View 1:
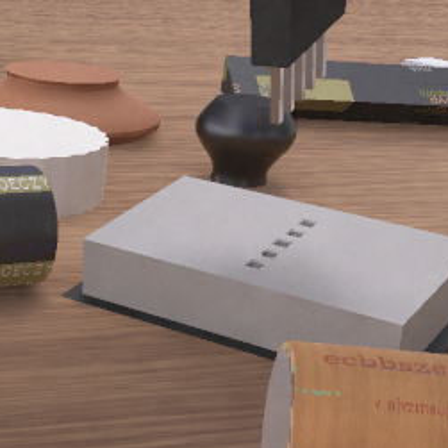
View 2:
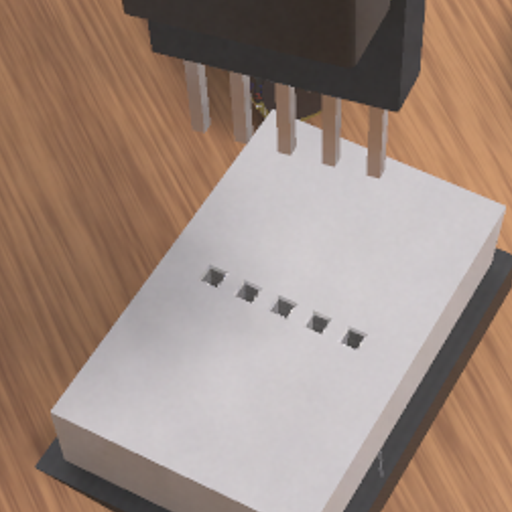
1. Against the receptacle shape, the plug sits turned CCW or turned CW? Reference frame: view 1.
CCW
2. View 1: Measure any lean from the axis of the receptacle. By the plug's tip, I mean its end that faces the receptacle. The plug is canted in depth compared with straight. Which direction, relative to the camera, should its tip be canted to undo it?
Toward the camera
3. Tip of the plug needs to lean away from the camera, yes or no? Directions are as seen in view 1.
No
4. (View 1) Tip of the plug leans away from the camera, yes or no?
Yes
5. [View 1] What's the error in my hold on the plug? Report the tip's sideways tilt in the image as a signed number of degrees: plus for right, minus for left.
5°
